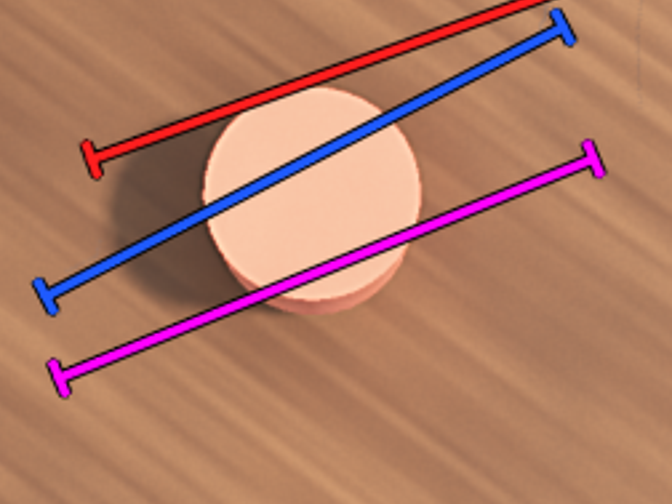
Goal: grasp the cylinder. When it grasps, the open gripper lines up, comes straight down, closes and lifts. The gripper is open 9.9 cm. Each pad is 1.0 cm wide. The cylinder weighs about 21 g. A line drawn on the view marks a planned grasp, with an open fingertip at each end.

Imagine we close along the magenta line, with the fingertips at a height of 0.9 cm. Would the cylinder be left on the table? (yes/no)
no
